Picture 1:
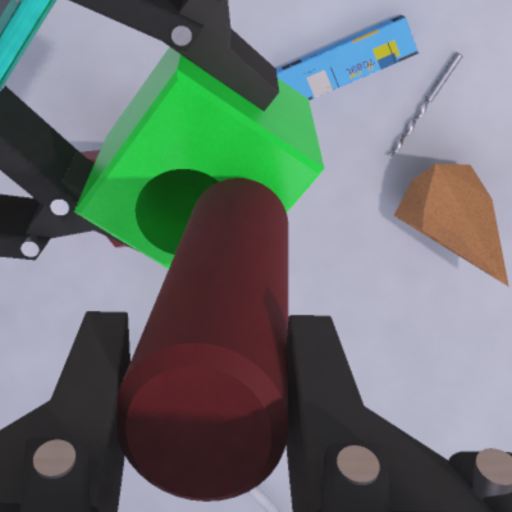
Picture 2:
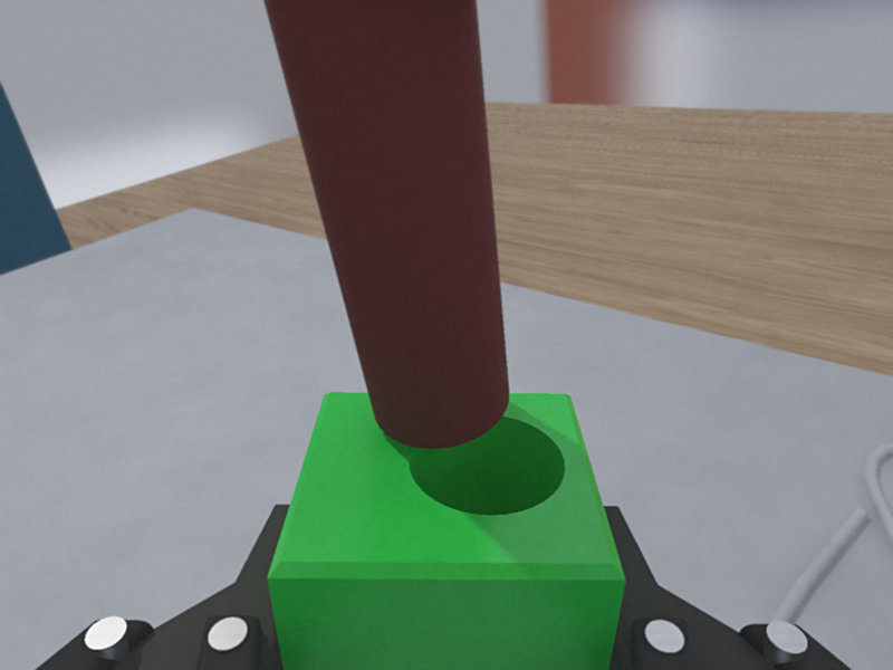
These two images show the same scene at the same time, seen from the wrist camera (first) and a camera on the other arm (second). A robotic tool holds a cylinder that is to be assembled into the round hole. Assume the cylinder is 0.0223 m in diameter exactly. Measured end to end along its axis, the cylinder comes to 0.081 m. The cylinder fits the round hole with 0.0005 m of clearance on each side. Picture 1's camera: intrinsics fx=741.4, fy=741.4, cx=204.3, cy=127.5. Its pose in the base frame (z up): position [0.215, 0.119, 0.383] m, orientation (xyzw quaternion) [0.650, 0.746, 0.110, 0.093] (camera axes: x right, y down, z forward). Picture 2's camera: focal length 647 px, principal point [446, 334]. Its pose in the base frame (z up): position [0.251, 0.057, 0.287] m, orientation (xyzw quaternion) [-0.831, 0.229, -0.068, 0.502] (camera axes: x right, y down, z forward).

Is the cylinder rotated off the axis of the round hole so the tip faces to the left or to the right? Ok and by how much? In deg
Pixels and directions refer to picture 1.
Right, 4°

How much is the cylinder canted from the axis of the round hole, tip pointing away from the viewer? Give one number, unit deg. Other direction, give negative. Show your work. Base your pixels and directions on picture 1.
Tip at [240, 222]
50 mm back along its center line: [220, 320]
If it were straight, that would be at [238, 372]
The difference has a component of 46.3 px toward the viewer
At about 4.84 px/mm, that's 46.3 / 4.84 = 9.6 mm
Its tail end leans asin(9.6 / 50) = 11° that way, so its tip points away from the viewer
Answer: 11

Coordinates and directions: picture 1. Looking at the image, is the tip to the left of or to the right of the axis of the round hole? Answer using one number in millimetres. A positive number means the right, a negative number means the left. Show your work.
Tip at [240, 222], round hole at [184, 213]
Gap along the axis ≈ 2.0 mm
Pushed straight in, it lands at [240, 217]
Its miss has a component of 55.4 px to the right
Scale that way ≈ 4.29 px/mm
Offset = 55.4 / 4.29 = 12.9 mm
Answer: 12.9
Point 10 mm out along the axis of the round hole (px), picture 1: [181, 236]
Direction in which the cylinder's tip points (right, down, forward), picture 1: [0.11, -0.20, 0.97]
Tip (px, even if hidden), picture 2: [442, 406]
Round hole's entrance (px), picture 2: [486, 459]
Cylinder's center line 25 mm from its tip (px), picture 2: [419, 277]
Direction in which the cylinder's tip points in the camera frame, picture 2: [0.12, 0.79, 0.61]
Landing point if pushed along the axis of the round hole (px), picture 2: [442, 416]

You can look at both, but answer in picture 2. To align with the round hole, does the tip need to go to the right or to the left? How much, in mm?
Right, 7.1 mm
